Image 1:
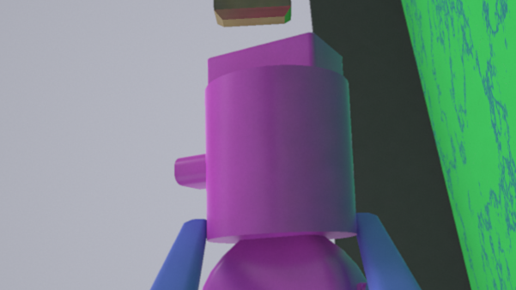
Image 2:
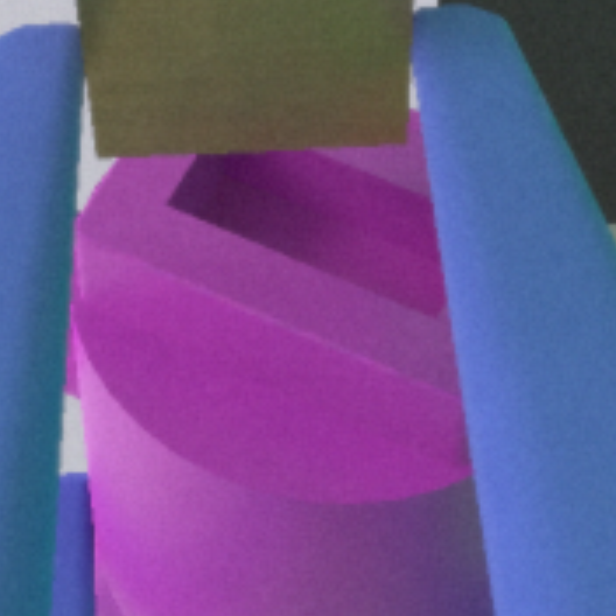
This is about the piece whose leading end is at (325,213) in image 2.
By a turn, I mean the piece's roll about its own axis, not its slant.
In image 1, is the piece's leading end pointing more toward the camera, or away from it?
Away
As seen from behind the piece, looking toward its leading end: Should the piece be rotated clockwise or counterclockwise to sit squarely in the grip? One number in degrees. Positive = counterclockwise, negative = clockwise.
-29
